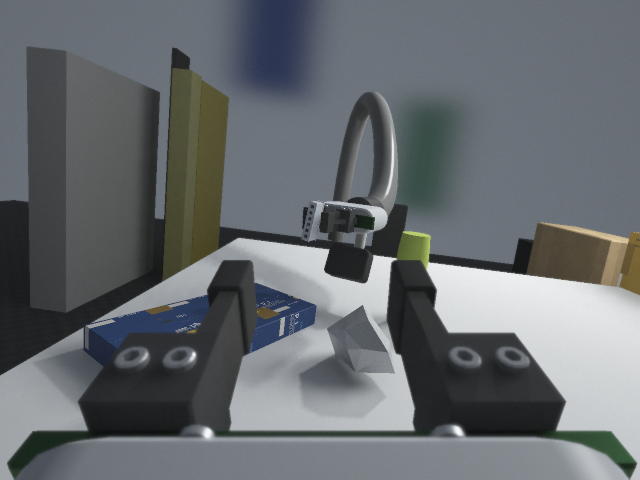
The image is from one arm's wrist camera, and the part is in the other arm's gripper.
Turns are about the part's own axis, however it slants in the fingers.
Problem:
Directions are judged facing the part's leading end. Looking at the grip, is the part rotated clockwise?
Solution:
Yes

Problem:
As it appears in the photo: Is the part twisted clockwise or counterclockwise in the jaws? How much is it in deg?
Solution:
8° clockwise

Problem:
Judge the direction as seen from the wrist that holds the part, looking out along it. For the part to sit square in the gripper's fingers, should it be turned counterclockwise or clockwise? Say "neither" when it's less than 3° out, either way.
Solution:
Clockwise
